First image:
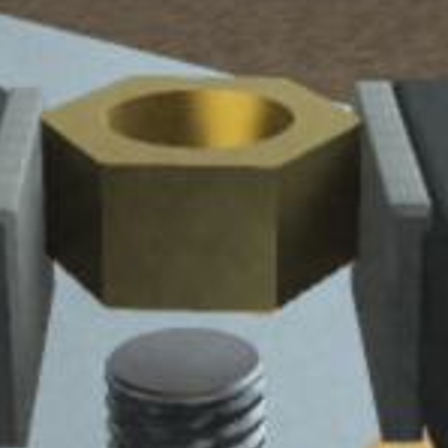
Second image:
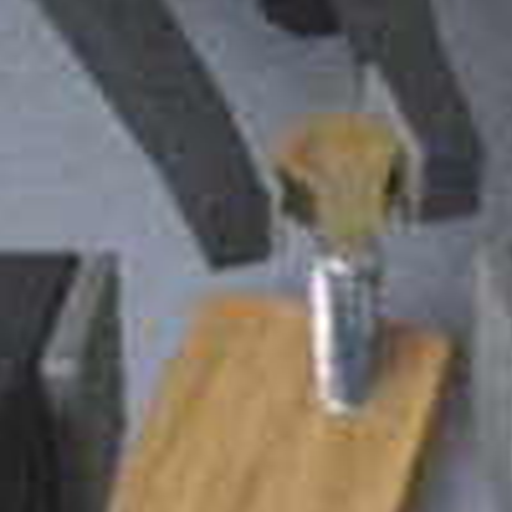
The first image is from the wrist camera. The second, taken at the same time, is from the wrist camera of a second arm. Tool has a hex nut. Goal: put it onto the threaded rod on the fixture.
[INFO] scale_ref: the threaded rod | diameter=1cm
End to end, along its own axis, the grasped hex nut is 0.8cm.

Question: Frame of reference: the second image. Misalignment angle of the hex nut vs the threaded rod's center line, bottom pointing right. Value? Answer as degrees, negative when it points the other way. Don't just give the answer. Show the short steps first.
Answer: Bottom at (336, 194)
10 mm back along its center line: (336, 141)
If it were straight, that would be at (336, 140)
The difference has a component of 0.7 px left
At about 7.38 px/mm, that's 0.7 / 7.38 = 0.1 mm
Its rear end leans asin(0.1 / 10) = 1° that way, so its bottom points right
=> +1
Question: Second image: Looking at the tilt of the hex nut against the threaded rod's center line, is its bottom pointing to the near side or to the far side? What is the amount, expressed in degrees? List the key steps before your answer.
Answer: If it were straight, the hex nut would be seen about 47° from end-on
It's seen about 47° from end-on
Its rear end leans 47 - 47 = 0°
=> 0°
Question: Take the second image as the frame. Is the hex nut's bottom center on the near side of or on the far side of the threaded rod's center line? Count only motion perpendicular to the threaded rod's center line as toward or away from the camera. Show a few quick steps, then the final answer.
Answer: The second image: bottom at (336, 194), threaded rod at (347, 243)
The first image: bottom at (199, 257), threaded rod at (184, 358)
Let g be the gap along the axis, d the offset away from the second image's camera, and s the offset to the right in the second image
s ≈ -1.8 mm
In the second image it looks 6.8 mm out along the axis: 0.71 g + 0.7 d = 6.8
In the first image it looks 5.8 mm out along the axis: 0.9 g - 0.41 d + 0.15 s = 5.8
Solving: g = 7.6 mm, d = 2.0 mm
=> far side
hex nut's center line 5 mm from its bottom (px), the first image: (199, 176)
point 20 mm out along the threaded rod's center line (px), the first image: (178, 38)
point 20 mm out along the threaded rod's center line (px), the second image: (349, 136)
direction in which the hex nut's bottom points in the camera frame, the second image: [0.01, 0.65, 0.76]
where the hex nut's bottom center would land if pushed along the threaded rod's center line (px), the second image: (335, 233)
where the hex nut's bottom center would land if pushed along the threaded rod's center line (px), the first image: (201, 376)
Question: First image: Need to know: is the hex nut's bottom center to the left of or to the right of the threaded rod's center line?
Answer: right
